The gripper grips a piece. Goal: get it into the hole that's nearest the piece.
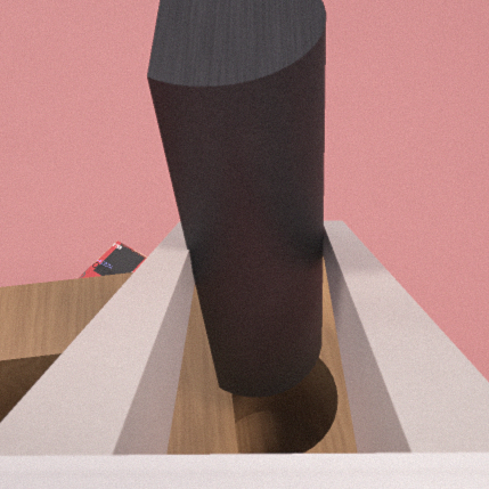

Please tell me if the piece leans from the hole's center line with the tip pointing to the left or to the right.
Right
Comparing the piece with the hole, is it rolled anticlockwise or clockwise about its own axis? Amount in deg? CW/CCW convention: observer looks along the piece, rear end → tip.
Clockwise, 7.3°
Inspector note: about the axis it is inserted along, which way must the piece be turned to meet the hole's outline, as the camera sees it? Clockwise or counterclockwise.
counterclockwise
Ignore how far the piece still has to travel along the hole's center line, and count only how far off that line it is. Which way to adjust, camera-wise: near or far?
Near.
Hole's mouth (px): [271, 395]
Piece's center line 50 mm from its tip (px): [243, 224]
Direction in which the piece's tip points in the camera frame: [0.06, 0.64, 0.77]
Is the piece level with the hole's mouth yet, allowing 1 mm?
No
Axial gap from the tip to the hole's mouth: 11.8 mm
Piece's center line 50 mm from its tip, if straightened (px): [254, 223]
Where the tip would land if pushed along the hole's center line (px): [258, 359]
